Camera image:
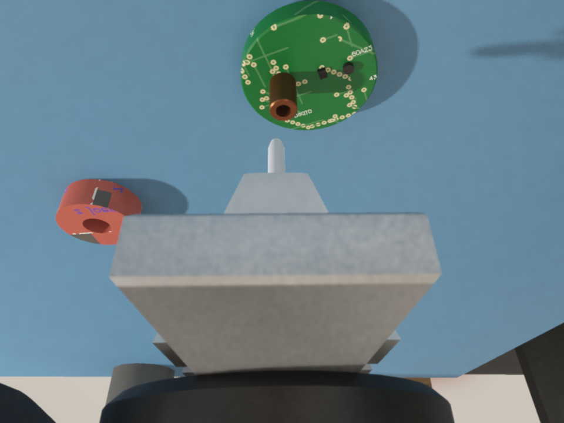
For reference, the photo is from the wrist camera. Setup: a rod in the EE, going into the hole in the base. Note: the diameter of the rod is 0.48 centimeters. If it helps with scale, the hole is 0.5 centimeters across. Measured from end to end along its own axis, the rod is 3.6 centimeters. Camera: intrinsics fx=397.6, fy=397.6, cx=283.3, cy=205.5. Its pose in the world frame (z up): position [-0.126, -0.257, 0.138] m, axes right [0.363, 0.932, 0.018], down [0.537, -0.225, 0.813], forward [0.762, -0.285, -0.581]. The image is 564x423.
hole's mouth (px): (283, 111)
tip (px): (276, 142)
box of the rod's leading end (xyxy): [270, 138, 281, 146]
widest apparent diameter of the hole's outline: 15 px
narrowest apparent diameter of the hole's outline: 12 px
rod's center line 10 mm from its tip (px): (276, 167)
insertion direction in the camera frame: [-0.02, -0.81, 0.58]
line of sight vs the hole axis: 41 degrees
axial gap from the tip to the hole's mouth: 17 mm
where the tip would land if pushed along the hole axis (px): (275, 104)
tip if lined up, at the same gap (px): (284, 148)
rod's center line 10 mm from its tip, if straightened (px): (276, 168)

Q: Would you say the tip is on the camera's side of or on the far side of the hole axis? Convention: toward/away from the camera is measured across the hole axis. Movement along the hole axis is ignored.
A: camera's side

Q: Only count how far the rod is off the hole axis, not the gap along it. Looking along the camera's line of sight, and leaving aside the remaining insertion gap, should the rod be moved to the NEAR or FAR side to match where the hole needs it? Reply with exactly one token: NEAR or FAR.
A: FAR

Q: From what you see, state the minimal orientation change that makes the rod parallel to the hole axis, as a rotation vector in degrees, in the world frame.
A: [1, 2, 0]

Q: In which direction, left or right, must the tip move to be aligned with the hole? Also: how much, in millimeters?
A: right, 2 mm

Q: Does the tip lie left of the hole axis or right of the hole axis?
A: left

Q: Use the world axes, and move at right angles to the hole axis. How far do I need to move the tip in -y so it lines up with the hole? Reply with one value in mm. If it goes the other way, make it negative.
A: -1

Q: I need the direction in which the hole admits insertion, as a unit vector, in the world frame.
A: [0.00, 0.00, -1.00]
